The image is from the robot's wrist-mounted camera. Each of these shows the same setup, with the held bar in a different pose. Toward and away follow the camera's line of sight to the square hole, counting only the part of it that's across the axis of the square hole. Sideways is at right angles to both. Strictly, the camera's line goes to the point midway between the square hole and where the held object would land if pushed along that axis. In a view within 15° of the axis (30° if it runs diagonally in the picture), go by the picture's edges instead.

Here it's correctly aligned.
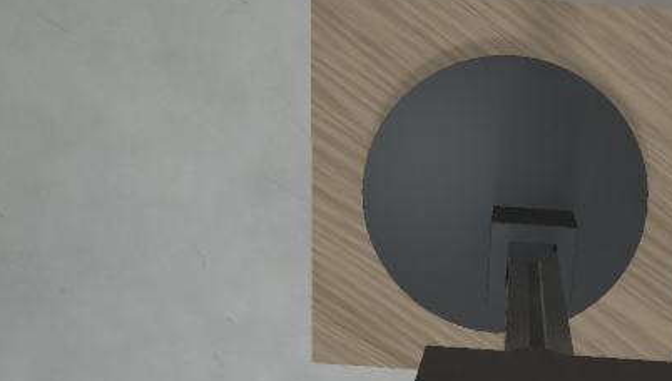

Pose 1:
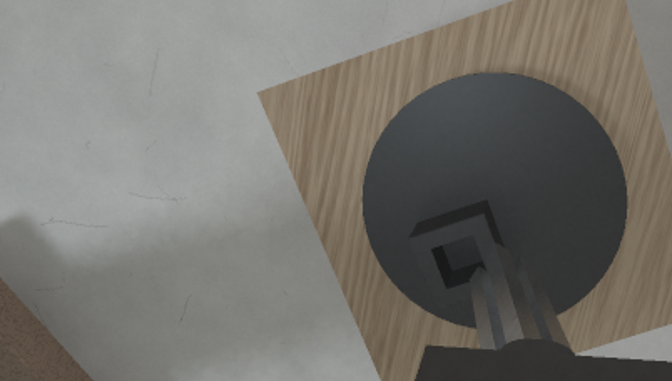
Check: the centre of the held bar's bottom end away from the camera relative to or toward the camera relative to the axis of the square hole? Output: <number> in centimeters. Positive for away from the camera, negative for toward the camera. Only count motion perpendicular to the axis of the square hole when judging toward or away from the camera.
-0.8

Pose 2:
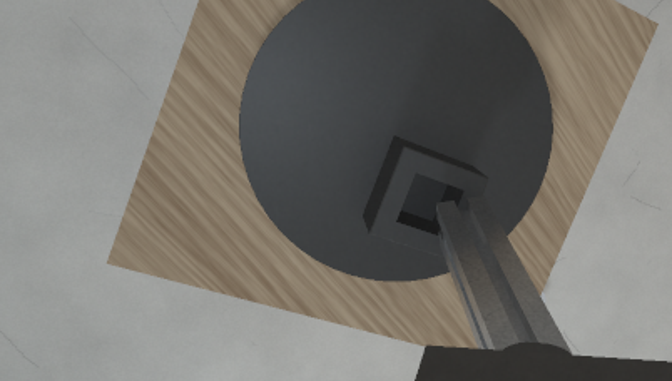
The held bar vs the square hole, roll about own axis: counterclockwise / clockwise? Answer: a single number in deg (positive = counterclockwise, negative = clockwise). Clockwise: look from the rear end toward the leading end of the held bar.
30
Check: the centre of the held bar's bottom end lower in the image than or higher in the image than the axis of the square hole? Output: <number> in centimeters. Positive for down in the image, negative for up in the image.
0.5

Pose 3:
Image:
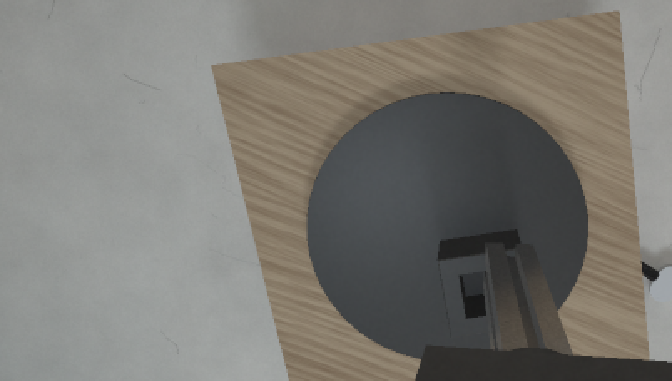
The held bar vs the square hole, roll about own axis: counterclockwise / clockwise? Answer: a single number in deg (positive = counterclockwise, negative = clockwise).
-12
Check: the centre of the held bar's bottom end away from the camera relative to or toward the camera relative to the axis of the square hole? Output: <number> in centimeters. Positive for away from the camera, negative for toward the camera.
-1.3

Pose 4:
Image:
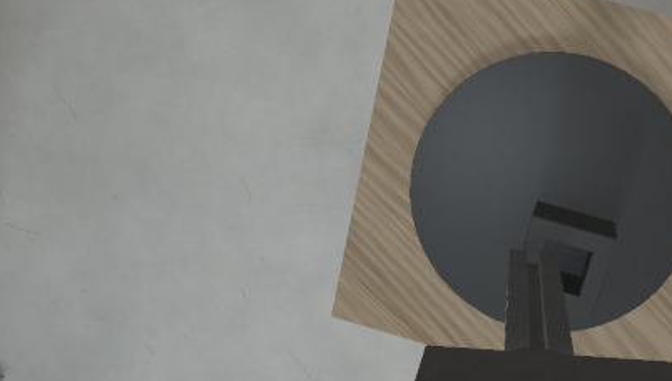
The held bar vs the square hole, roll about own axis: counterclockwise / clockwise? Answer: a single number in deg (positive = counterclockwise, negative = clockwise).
10
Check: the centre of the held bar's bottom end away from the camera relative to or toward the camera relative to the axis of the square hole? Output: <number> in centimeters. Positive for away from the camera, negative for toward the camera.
0.2

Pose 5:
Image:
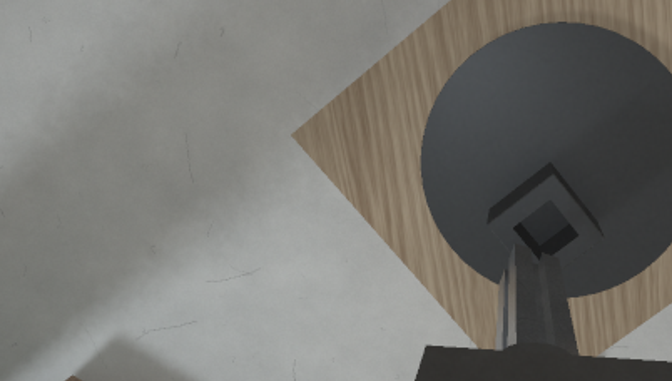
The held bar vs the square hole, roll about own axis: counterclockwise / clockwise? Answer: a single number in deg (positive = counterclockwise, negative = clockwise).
31
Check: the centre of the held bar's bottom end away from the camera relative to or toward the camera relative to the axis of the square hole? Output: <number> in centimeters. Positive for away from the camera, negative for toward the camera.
0.9

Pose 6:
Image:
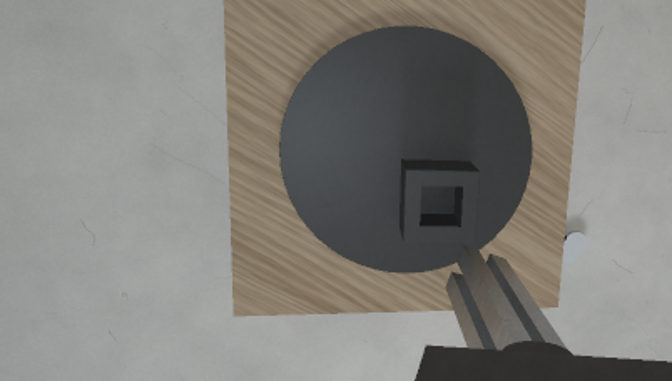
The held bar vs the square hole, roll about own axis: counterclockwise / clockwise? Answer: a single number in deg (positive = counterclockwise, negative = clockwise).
-19
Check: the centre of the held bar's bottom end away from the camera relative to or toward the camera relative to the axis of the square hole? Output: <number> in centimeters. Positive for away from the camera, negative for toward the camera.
1.0

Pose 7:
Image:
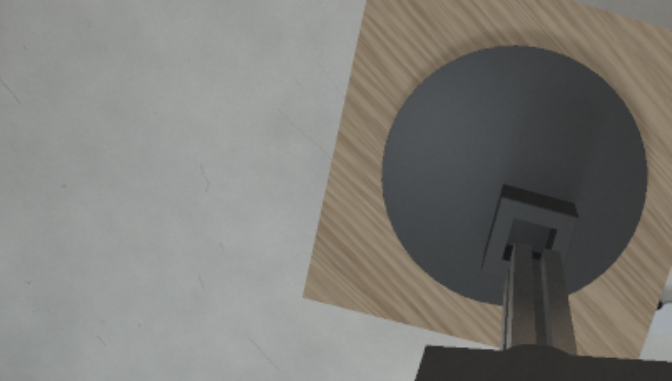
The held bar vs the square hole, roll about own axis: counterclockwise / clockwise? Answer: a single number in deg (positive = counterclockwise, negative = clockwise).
2
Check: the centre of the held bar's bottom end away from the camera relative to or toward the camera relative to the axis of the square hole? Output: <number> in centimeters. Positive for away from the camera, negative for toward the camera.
0.0
